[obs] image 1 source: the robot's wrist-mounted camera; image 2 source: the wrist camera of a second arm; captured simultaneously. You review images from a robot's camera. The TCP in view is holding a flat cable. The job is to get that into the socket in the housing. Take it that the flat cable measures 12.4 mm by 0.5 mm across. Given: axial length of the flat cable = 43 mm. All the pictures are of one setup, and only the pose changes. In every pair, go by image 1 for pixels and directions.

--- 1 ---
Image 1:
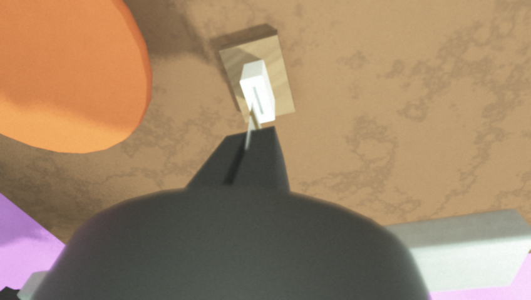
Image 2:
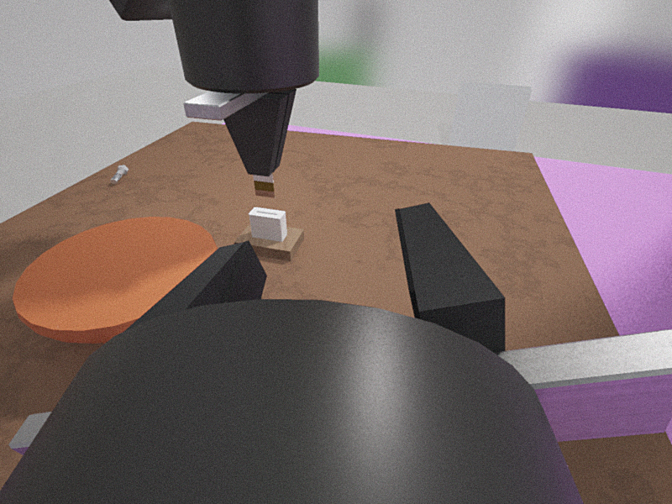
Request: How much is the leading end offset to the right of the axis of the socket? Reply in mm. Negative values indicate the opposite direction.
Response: 0.0
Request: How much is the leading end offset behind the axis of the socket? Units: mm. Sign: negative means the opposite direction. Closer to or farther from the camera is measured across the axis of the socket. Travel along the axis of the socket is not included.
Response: 0.0
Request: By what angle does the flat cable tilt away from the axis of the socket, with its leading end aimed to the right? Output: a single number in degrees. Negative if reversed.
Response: 0.0
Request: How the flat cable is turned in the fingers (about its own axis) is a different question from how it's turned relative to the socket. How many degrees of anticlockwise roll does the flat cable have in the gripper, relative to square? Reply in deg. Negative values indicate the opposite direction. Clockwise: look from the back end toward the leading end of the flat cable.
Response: 0.0
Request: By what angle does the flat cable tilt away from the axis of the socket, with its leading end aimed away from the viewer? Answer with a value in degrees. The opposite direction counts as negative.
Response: 0.0
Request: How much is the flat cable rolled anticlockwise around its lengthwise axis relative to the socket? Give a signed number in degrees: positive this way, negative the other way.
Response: 0.0
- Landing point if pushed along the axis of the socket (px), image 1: (258, 101)

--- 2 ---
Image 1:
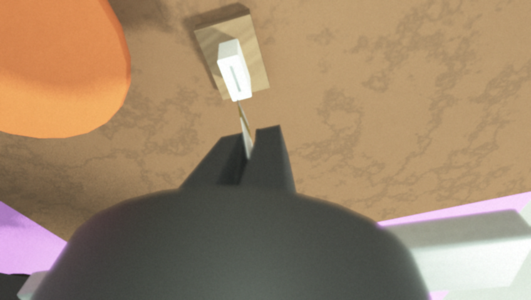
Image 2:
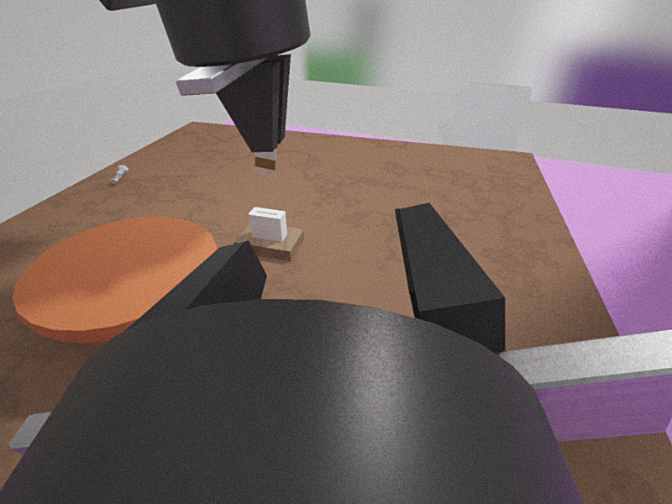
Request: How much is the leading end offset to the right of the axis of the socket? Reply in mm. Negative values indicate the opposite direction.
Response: 2.6
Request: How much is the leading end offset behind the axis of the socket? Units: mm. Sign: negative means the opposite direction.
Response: -0.6
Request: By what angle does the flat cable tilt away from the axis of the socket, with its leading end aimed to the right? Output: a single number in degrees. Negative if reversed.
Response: -6.0
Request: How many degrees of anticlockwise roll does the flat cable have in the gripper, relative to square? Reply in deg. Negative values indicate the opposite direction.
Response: -1.0
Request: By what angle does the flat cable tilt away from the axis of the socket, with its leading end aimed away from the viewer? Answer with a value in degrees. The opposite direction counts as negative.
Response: -4.4
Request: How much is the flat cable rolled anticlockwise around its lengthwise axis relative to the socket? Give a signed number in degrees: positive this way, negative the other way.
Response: 1.0
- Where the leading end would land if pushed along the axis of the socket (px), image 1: (241, 78)

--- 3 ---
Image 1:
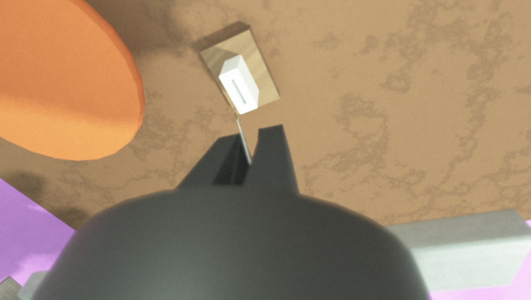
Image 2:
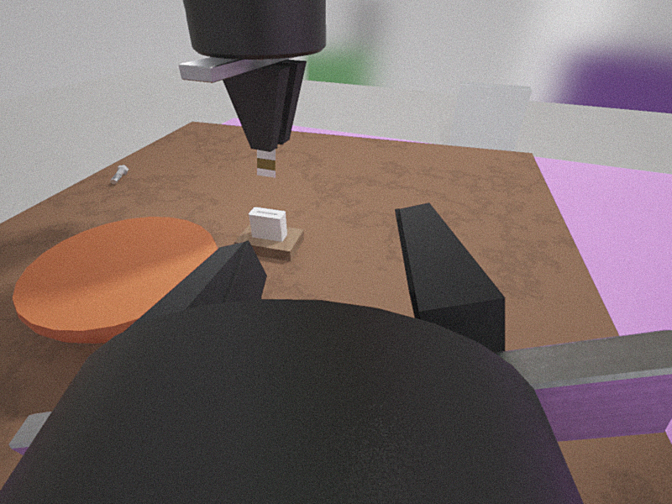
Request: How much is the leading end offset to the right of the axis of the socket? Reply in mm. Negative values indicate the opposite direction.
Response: 2.3
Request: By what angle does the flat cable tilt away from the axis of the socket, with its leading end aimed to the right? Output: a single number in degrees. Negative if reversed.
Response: -11.8
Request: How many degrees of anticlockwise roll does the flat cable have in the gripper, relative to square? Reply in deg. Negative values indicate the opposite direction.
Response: 0.3
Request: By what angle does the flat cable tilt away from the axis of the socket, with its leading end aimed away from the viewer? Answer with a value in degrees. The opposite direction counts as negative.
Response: 9.1
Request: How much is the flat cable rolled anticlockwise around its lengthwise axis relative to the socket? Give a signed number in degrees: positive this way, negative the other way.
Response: -8.6
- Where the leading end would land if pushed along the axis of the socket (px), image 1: (243, 92)
